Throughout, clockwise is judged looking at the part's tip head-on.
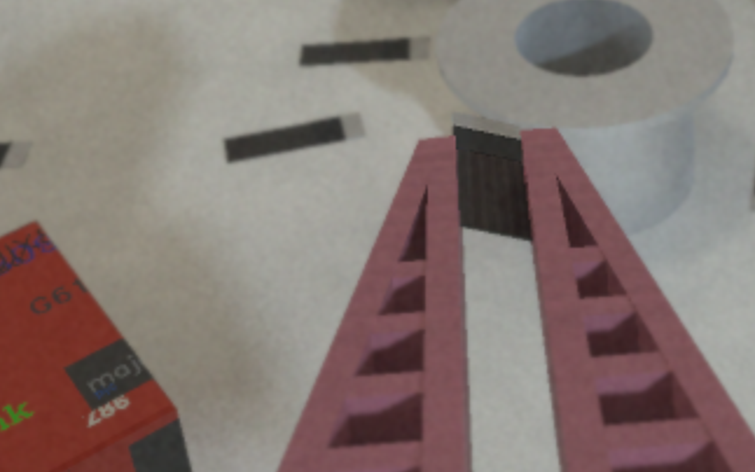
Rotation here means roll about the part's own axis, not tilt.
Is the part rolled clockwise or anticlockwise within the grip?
anticlockwise
